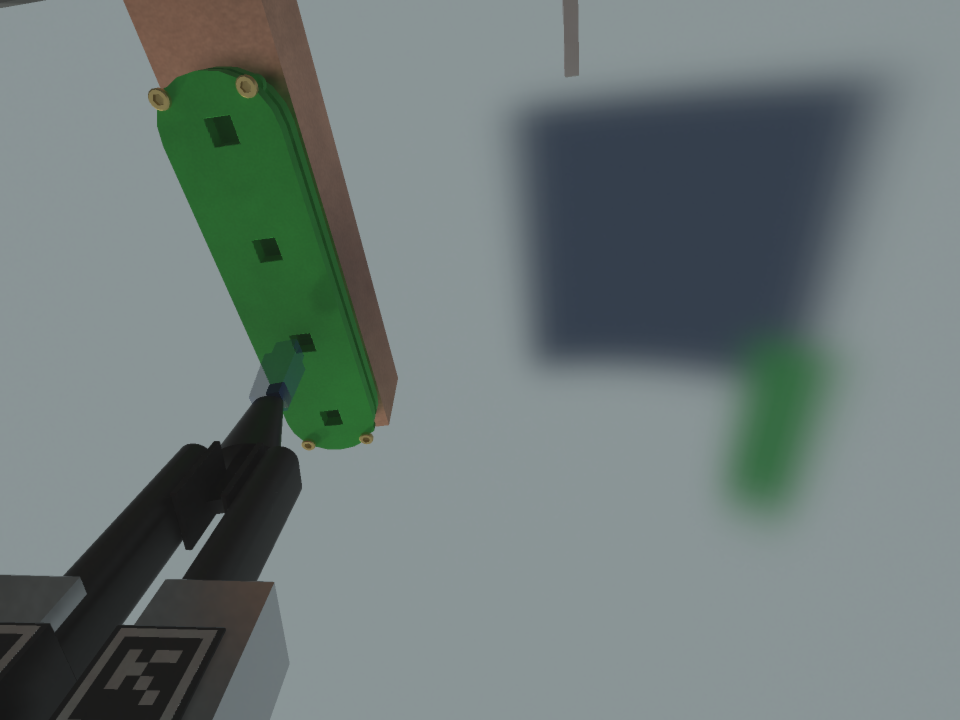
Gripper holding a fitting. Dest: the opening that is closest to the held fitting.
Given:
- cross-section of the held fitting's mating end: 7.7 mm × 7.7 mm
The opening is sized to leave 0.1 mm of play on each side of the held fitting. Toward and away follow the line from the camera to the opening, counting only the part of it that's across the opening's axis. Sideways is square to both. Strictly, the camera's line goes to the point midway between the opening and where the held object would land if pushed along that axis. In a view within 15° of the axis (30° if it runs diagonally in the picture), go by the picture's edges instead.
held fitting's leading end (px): (290, 348)
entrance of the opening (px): (302, 343)
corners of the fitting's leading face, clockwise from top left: (276, 341), (297, 338), (304, 355), (284, 359)
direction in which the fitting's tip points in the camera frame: [-0.09, -0.55, 0.83]
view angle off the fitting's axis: 34.9 degrees
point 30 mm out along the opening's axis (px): (278, 391)
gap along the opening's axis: 6.9 mm
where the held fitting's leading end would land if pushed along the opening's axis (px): (295, 338)

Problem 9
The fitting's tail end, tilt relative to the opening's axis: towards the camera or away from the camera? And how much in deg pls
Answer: 2.7 degrees towards

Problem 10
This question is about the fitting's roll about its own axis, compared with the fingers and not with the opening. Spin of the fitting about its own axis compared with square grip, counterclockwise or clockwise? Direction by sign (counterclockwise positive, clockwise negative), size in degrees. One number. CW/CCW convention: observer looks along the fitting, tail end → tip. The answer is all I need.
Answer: 10.5

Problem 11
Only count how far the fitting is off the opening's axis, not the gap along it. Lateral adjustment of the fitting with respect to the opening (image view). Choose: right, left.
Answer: Right

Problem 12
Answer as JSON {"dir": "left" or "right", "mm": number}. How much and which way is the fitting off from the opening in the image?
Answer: {"dir": "left", "mm": 3.0}

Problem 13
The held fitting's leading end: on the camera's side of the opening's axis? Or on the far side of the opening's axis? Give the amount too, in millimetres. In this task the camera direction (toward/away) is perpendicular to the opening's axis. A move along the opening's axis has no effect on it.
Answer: 0.5 mm to the camera's side

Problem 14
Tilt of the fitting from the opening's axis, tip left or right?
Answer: left

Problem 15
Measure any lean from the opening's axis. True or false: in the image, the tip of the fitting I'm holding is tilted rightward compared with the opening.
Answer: False
